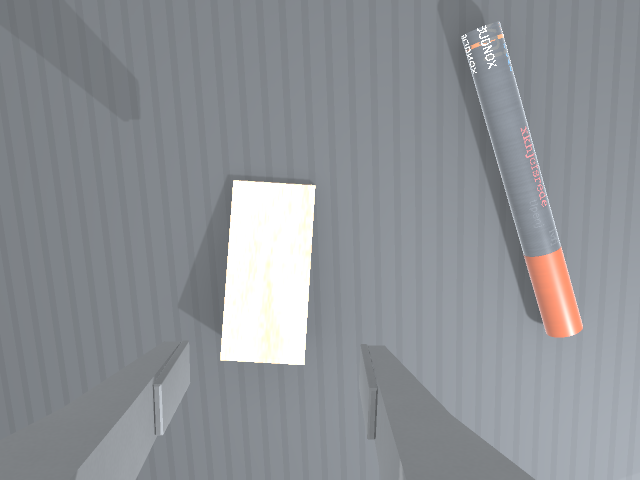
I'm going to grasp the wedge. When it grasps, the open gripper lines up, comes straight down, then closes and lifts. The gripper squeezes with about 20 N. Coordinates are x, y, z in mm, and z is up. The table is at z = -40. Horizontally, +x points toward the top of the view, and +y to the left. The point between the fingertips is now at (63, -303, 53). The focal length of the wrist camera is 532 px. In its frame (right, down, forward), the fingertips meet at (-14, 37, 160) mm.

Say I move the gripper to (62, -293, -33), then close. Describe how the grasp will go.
It's held firmly, and lifts cleanly.

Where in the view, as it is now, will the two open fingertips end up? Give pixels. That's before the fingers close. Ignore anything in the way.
(212, 286) and (323, 288)

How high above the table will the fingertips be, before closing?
7 mm

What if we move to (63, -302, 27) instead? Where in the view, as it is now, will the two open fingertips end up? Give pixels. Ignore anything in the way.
(205, 330) and (351, 333)

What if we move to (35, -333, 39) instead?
(292, 421) and (443, 424)

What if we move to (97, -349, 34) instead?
(341, 238) and (497, 241)
